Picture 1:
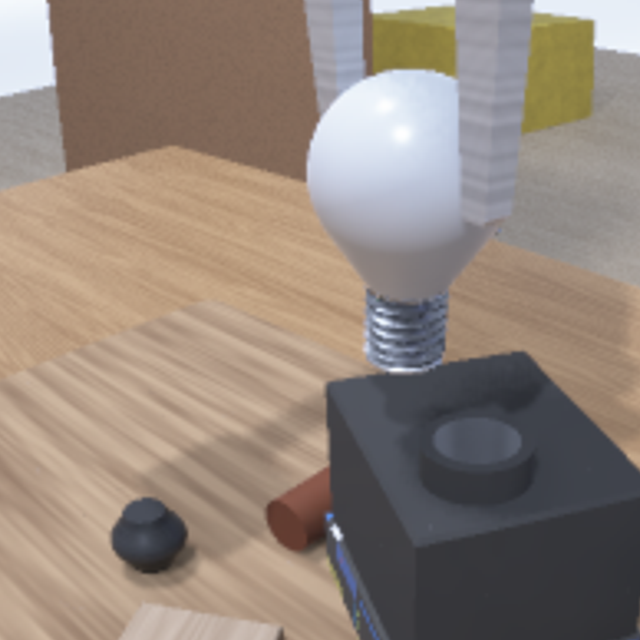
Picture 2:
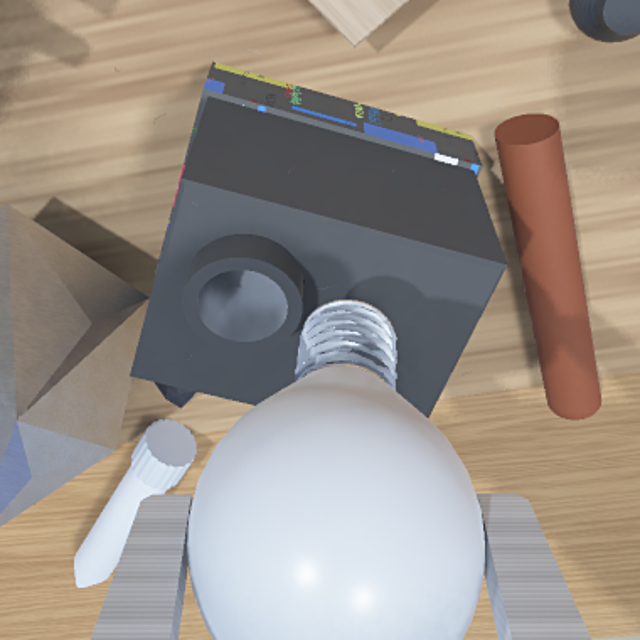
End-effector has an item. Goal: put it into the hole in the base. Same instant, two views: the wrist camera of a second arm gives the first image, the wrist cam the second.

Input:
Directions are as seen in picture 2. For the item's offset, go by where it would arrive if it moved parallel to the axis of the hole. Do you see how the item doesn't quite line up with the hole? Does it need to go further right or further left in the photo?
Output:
It needs to go further left.

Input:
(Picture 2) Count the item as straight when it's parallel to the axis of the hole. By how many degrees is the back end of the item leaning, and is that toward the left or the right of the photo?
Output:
4°, toward the left.

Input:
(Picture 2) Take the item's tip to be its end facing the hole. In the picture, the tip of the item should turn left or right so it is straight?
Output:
left

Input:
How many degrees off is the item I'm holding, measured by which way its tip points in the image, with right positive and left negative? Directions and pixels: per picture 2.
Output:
4°

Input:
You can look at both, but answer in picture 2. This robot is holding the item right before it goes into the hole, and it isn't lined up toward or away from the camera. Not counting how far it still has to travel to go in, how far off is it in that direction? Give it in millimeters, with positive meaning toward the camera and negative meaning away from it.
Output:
+4.4 mm

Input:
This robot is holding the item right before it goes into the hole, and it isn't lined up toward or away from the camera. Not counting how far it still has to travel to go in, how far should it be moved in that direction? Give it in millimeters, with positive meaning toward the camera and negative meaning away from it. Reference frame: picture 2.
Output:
-4.4 mm
